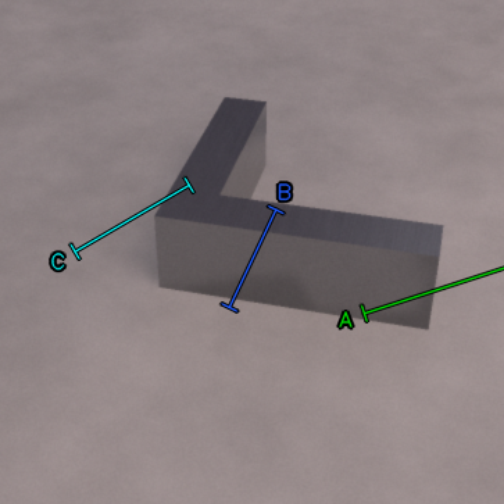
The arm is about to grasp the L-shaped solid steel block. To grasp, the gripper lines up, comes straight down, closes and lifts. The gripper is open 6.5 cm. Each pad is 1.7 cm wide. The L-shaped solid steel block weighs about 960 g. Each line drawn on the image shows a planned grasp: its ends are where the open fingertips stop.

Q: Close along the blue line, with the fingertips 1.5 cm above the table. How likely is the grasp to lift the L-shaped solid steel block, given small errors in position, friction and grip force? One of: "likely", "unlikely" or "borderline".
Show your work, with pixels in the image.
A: Open fingertips: [229, 307] and [276, 209]
Way in: clear.
The fingers overlap it by 1.9 cm from their tips.
Width at the pads: 1.9 cm
Once gripped, the pads press on it head-on.
Weight: about 960 g
Center of mass: [261, 219], 2.2 cm horizontally from the middle of where it's gripped
The pads can hold that.
Answer: likely
